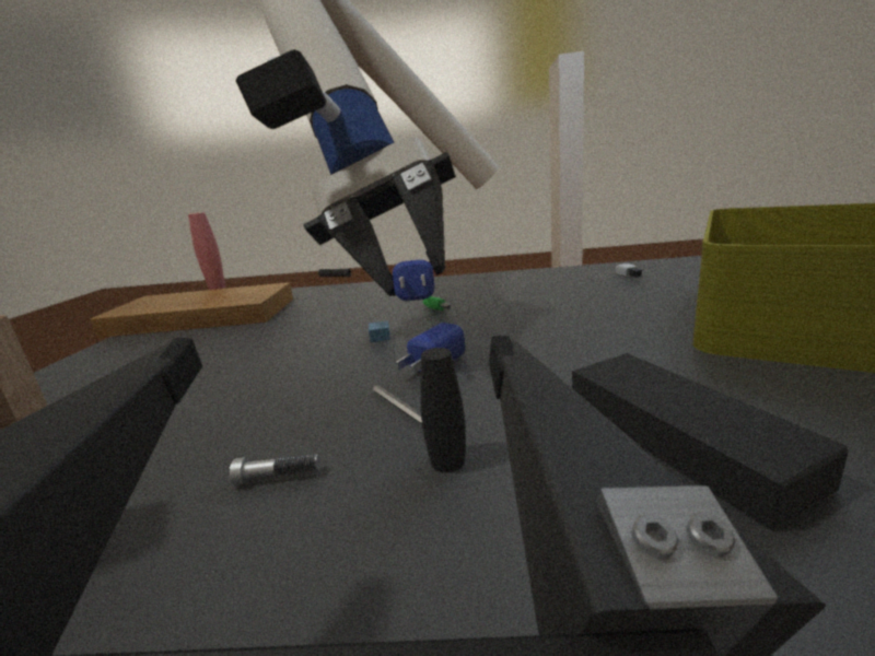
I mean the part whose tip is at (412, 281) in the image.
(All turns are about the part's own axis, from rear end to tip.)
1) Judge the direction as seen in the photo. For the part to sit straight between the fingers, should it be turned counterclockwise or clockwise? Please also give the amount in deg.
counterclockwise, 20.0°
